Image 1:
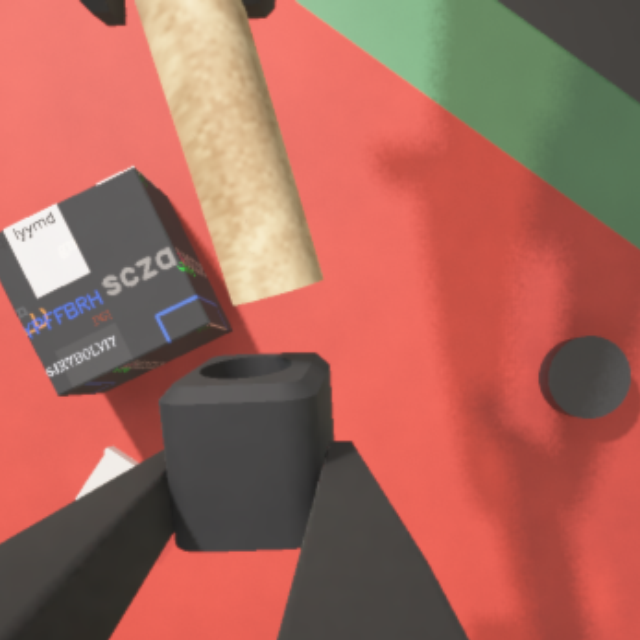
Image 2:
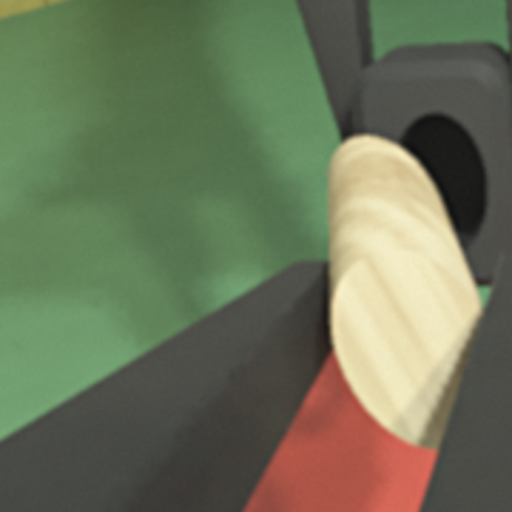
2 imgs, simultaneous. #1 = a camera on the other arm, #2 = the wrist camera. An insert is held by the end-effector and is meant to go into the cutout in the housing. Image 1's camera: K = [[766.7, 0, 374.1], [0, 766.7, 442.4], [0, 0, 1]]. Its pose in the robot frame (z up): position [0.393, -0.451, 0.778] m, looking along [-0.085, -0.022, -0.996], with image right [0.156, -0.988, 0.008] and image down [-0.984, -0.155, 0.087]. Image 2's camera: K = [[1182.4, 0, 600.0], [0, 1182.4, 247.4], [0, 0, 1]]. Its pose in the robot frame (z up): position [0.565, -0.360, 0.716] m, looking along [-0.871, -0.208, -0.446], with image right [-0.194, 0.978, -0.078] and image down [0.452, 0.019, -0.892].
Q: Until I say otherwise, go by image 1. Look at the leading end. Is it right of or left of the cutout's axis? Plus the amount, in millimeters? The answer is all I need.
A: 6 mm right
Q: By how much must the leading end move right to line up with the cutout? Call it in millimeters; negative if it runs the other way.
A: -6
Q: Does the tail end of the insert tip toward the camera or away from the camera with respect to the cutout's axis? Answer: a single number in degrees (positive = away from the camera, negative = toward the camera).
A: 2.1
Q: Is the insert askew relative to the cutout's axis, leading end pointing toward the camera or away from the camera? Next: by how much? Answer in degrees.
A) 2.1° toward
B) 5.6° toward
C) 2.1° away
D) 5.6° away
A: A
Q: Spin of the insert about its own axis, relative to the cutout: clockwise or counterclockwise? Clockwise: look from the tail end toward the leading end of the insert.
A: Counterclockwise
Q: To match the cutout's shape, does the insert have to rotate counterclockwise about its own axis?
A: No
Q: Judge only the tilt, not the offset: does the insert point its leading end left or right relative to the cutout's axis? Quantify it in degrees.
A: 13.1° right
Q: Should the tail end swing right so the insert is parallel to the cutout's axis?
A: Yes
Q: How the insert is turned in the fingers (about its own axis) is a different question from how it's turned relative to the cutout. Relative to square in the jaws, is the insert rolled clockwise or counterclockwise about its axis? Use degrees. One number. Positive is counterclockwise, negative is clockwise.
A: 23.5
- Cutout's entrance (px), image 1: (247, 366)
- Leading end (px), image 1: (277, 292)
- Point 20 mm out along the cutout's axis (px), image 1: (237, 253)
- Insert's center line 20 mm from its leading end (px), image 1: (242, 177)
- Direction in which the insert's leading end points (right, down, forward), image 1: [0.27, 0.93, 0.24]
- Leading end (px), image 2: (387, 208)
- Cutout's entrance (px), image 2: (440, 186)
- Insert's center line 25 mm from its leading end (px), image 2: (397, 251)
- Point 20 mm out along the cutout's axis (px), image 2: (422, 217)
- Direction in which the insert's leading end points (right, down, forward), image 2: [-0.22, -0.27, 0.94]
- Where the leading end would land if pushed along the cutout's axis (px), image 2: (401, 188)
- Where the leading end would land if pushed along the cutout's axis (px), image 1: (283, 365)
